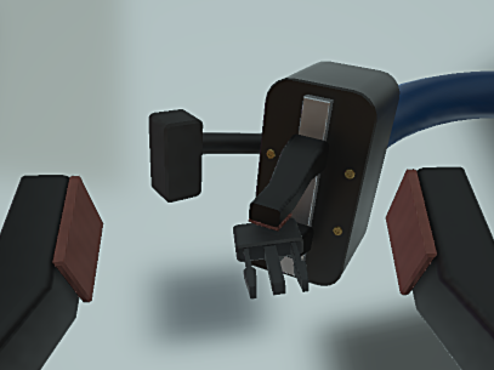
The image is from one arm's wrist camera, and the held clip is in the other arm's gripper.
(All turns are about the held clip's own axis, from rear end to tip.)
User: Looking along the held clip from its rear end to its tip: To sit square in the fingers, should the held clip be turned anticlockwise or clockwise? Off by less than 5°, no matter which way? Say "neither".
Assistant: anticlockwise
